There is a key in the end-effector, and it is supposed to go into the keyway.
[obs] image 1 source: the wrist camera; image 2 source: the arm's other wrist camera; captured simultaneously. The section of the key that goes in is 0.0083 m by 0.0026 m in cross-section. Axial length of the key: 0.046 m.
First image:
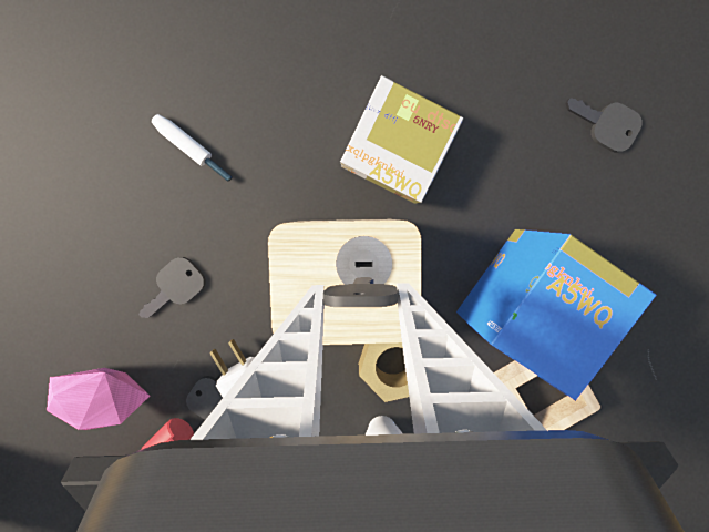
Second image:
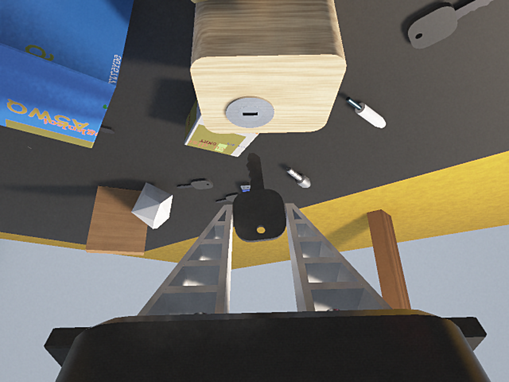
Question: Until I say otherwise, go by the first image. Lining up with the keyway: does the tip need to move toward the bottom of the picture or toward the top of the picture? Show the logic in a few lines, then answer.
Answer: Tip at (366, 280), keyway at (364, 264)
Gap along the axis ≈ 28.3 mm
Pushed straight in, it lands at (363, 270)
Its miss has a component of 6.6 px toward the bottom of the picture
Scale that way ≈ 2.03 px/mm
Offset = 6.6 / 2.03 = 3.3 mm
Final answer: Up
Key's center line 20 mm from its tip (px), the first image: (363, 288)
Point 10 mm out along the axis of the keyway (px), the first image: (364, 266)
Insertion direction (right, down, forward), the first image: [-0.01, -0.11, 0.99]
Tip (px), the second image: (251, 154)
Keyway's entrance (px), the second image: (250, 114)
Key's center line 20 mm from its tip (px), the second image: (255, 189)
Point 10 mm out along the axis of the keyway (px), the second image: (250, 128)
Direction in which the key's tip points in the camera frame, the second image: [-0.11, -0.91, 0.39]
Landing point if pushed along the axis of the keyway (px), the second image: (250, 110)
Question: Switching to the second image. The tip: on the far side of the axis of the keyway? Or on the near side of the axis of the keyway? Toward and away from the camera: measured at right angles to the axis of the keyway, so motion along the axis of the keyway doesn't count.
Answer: Near side
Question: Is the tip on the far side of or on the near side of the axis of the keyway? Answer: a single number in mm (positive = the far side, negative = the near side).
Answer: -3.2
